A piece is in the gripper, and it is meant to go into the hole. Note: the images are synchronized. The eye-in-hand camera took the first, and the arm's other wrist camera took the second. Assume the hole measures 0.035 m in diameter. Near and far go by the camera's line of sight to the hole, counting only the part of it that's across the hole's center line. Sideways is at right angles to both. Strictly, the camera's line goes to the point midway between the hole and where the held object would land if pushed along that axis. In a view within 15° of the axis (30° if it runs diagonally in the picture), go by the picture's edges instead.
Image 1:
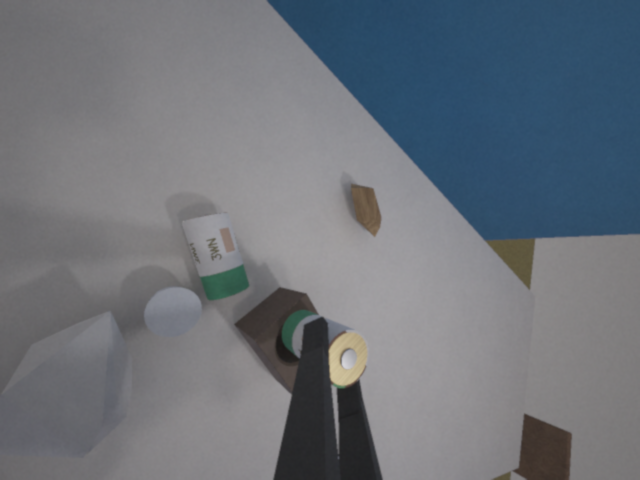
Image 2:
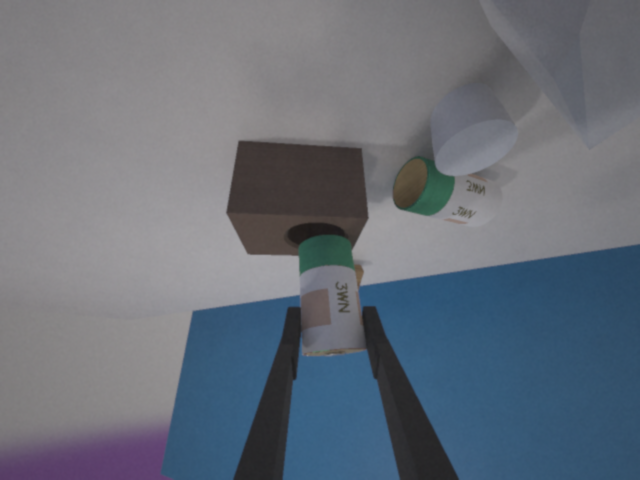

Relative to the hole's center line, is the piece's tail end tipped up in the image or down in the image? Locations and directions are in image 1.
down
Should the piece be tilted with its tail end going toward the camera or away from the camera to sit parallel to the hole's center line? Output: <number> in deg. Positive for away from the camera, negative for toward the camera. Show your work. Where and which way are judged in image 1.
Tip at (301, 330)
50 mm back along its center line: (337, 352)
If it were straight, that would be at (343, 351)
The difference has a component of 4.9 px toward the camera
At about 1.16 px/mm, that's 4.9 / 1.16 = 4.2 mm
Its tail end leans asin(4.2 / 50) = 5° that way, so its tip points away from the camera
=> 5
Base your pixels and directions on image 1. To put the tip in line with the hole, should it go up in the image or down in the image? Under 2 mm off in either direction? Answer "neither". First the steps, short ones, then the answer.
Tip at (301, 330), hole at (296, 341)
Gap along the axis ≈ 3.1 mm
Pushed straight in, it lands at (299, 329)
Its miss has a component of 11.2 px up in the image
Scale that way ≈ 1.32 px/mm
Offset = 11.2 / 1.32 = 8.5 mm
=> down
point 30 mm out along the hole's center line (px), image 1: (318, 353)
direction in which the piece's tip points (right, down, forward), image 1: [-0.52, 0.01, 0.86]
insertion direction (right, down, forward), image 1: [-0.60, 0.00, 0.80]
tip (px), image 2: (324, 248)
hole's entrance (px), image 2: (316, 238)
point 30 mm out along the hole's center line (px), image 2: (316, 287)
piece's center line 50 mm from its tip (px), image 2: (332, 330)
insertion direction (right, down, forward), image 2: [-0.01, -0.92, 0.39]
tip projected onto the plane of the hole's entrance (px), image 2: (324, 243)
